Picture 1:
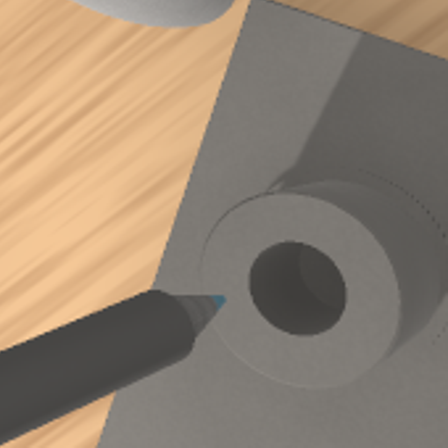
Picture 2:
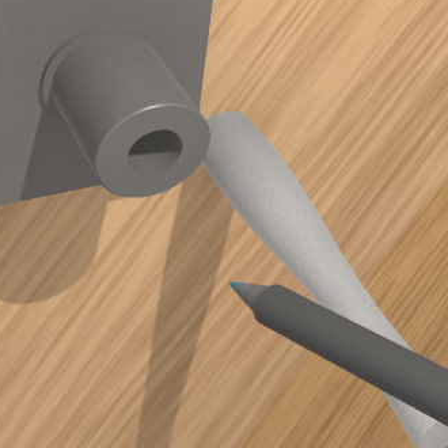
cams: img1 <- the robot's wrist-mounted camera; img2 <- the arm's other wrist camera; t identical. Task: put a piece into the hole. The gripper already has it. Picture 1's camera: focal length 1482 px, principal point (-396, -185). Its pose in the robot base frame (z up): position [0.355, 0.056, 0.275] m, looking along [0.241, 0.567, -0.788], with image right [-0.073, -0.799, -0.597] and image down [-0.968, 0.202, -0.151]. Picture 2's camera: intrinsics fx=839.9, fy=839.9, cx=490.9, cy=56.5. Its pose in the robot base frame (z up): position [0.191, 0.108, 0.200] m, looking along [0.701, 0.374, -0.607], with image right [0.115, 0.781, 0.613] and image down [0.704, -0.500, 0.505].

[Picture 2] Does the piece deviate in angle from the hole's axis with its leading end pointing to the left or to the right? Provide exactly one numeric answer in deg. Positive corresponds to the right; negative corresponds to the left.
-20
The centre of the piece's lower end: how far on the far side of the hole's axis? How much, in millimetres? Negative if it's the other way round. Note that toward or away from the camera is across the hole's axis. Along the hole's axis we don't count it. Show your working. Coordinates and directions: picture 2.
Picture 2: leading end at (231, 283), hole at (155, 152)
Picture 1: leading end at (223, 299), hole at (296, 288)
Let g be the gap along the axis, d the offset away from picture 2's camera, and s the offset to the right in picture 2
s ≈ -1.4 mm
In picture 2 it looks 30.5 mm out along the axis: 0.68 g + 0.73 d = 30.5
In picture 1 it looks -2.1 mm across the axis (down is positive): -0.93 d - 0.37 s = -2.1
Solving: g = 41.8 mm, d = 2.8 mm
Answer: 2.8
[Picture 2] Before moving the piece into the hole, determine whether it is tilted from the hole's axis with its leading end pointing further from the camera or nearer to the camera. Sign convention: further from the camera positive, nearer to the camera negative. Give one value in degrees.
9
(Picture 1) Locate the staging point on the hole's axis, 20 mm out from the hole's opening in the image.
(261, 304)
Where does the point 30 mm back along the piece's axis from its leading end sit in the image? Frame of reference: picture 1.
(58, 371)
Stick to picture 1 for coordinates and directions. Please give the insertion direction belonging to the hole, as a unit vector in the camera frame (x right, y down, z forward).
[0.60, 0.15, 0.79]
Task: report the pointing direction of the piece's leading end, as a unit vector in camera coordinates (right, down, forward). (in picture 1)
[0.82, -0.07, 0.57]
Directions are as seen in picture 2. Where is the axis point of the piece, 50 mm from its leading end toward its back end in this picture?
(422, 383)
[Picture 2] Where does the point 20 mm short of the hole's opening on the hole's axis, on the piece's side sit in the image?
(189, 205)
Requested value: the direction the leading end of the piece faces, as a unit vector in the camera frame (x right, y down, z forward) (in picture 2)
[-0.82, -0.20, 0.54]
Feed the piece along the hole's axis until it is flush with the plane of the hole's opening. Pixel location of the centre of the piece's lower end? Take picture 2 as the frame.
(154, 163)
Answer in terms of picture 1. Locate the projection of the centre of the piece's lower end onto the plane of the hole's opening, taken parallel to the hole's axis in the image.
(303, 267)
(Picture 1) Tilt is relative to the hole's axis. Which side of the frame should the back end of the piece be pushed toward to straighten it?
Right
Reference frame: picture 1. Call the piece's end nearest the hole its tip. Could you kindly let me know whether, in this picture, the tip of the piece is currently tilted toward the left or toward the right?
The tip is tilted toward the right.
